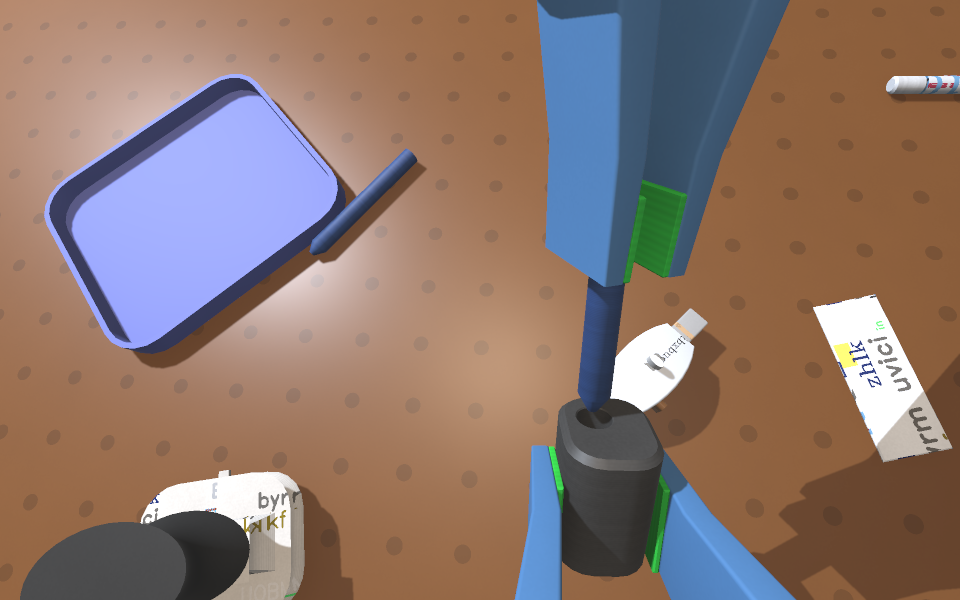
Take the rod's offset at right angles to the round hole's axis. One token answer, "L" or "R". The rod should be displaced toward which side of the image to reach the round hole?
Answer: R
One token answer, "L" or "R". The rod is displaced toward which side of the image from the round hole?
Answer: L
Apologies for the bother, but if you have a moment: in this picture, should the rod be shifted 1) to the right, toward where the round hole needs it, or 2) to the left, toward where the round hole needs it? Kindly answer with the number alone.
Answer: 1
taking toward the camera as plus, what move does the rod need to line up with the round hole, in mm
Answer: +3.0 mm
